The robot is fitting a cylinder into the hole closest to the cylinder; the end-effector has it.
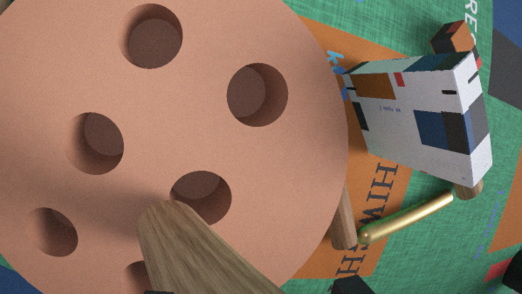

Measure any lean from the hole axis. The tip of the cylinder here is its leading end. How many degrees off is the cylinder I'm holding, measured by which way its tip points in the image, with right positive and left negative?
-12°
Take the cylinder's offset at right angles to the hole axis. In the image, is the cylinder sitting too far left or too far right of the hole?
Left
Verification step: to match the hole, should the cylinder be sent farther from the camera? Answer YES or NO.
NO
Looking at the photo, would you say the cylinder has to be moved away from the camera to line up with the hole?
No
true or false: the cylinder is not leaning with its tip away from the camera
false
